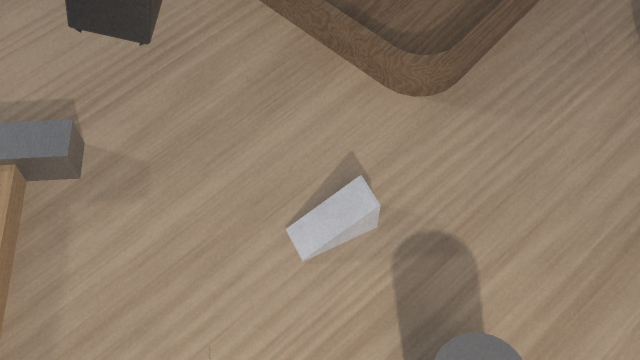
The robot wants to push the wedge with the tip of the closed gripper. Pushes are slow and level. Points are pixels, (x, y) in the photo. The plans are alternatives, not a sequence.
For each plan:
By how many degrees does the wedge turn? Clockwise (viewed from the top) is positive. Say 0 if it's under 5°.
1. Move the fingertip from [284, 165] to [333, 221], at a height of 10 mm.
-37
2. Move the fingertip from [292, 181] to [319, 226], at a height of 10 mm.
-32
